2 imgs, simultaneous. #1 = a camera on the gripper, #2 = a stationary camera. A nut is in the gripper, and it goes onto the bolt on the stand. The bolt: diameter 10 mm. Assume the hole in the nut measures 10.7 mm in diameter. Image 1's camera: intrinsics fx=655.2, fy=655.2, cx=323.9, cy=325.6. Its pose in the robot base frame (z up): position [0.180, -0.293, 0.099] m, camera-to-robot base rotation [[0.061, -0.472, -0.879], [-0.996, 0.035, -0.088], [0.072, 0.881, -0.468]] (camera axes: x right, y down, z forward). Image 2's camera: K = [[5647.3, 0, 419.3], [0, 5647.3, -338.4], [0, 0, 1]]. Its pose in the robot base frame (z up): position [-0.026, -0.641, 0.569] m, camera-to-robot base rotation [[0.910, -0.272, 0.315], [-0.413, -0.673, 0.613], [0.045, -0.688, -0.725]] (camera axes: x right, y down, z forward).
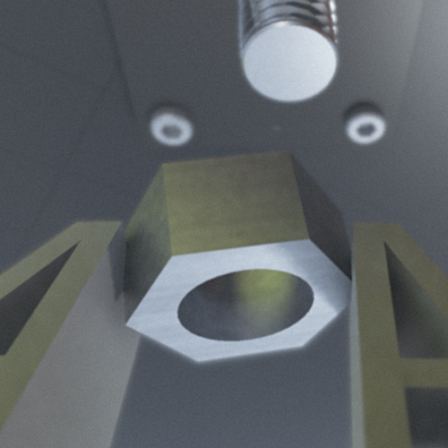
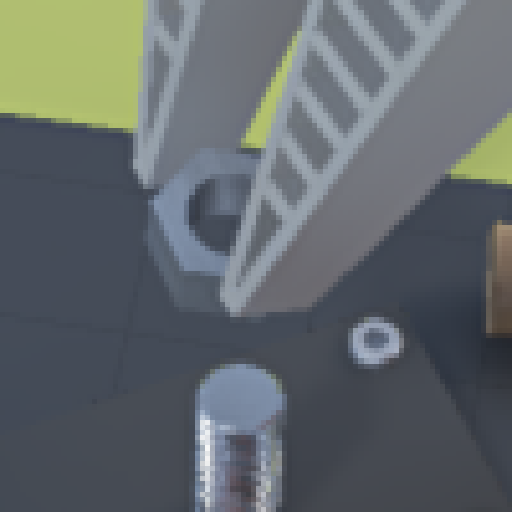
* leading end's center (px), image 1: [232, 221]
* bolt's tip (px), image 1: [290, 65]
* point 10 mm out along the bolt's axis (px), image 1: [295, 141]
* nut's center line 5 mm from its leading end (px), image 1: [240, 271]
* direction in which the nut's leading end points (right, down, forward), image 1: [-0.19, -0.86, 0.47]
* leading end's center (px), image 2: [227, 254]
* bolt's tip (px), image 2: [240, 396]
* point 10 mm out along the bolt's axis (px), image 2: [242, 344]
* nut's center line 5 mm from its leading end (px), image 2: [231, 231]
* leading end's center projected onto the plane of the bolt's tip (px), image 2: [224, 358]
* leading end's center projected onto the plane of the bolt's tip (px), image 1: [231, 62]
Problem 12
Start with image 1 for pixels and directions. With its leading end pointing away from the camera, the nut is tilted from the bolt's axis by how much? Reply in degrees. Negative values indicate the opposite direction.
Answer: 1
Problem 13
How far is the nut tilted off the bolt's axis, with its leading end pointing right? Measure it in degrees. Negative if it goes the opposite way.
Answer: -7
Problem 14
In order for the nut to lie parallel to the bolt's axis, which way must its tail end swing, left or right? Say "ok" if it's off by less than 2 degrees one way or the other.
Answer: left
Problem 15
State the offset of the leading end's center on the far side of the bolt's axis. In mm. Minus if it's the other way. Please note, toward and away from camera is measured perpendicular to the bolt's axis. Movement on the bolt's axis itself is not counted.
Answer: -0.4
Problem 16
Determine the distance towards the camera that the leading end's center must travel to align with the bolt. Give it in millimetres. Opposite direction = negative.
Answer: -0.4
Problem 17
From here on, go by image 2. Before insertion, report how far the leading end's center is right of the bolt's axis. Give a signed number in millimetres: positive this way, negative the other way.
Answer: -2.1
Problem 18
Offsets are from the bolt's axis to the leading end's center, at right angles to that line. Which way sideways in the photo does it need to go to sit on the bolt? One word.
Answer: right
